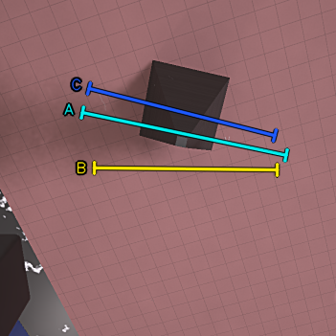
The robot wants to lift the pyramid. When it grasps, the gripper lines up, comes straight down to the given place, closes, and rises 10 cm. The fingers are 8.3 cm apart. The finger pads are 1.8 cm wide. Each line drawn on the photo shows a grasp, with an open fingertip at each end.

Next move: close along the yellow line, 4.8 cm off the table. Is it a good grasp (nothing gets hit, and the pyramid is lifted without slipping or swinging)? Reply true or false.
false
